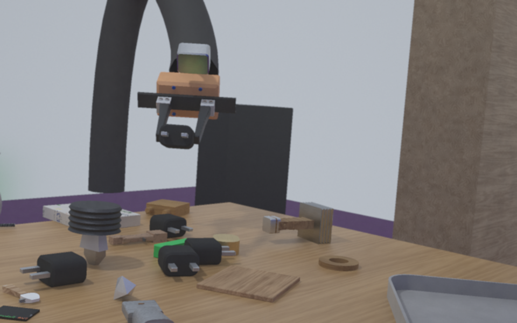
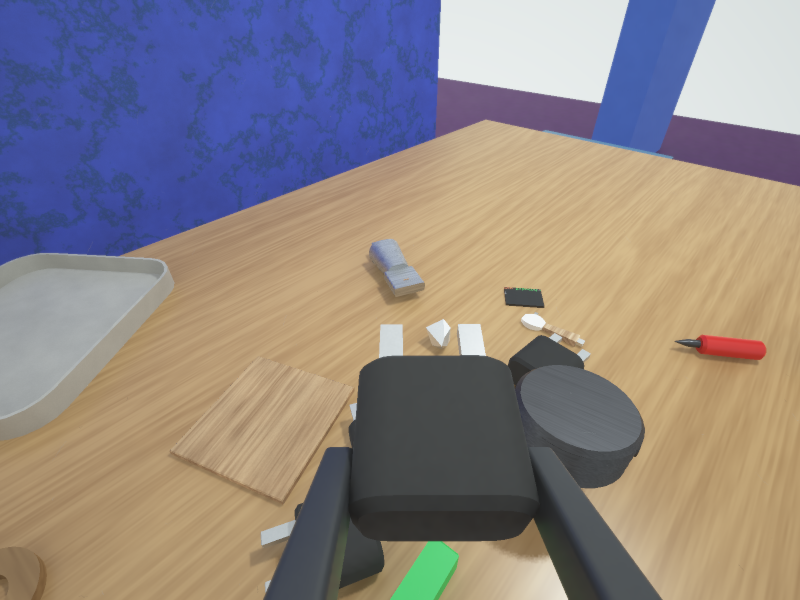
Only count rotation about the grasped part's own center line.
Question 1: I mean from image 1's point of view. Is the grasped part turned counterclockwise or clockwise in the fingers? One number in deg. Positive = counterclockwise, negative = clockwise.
-1

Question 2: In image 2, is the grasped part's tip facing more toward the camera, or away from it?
away
